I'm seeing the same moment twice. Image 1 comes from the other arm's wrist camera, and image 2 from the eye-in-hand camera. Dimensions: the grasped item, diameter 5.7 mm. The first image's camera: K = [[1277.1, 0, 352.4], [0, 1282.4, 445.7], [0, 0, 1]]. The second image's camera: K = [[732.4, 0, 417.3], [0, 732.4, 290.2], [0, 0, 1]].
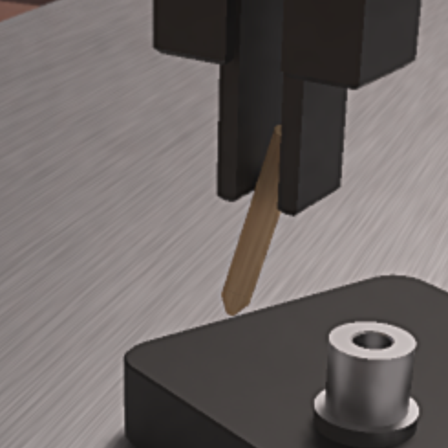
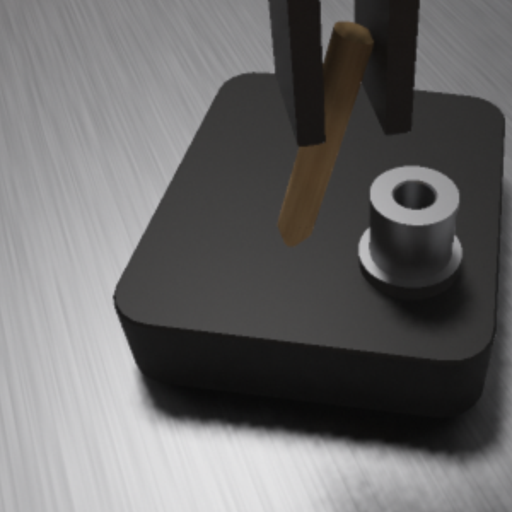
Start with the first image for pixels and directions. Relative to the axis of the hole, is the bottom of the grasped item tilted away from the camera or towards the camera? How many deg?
8° away

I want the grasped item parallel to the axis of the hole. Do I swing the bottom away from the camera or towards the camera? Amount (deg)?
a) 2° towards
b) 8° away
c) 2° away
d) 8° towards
d

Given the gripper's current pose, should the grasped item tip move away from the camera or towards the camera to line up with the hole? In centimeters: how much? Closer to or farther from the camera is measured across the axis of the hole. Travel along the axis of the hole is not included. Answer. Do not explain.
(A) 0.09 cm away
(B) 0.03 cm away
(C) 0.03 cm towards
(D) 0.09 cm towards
D

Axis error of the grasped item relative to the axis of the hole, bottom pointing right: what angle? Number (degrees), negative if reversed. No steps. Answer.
-15
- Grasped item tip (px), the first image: x=230, y=313
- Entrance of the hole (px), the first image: x=372, y=340
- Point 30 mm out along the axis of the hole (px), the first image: x=385, y=187
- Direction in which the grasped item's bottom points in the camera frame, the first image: [-0.33, 0.75, 0.57]
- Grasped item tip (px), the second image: x=290, y=242
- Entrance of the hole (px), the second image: x=414, y=194
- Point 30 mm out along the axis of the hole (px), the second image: x=426, y=46
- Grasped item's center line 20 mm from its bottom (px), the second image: x=320, y=144
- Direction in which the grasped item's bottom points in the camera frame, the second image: [-0.34, 0.68, 0.65]
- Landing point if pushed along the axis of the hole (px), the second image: x=291, y=257
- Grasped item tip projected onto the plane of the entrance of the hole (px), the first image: x=230, y=329

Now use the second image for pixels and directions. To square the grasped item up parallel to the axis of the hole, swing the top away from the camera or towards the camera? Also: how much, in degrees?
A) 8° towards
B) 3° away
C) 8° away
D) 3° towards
D

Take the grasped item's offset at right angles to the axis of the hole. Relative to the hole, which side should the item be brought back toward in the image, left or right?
Right

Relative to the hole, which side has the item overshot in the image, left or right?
Left
